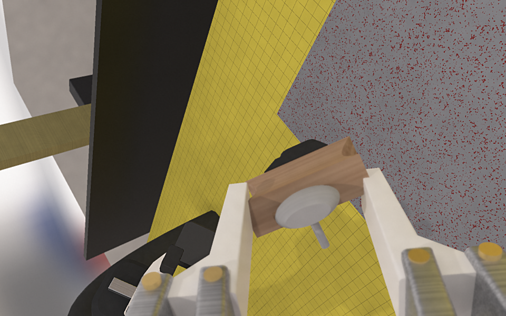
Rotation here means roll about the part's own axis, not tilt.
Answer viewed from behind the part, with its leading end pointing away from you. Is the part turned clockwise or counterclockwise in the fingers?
counterclockwise
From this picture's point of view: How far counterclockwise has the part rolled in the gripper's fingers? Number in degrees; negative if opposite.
+18
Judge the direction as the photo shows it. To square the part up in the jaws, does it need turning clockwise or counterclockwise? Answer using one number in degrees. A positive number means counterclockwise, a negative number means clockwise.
-18
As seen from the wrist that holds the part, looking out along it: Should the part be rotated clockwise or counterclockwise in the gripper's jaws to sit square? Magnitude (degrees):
clockwise, 18 degrees
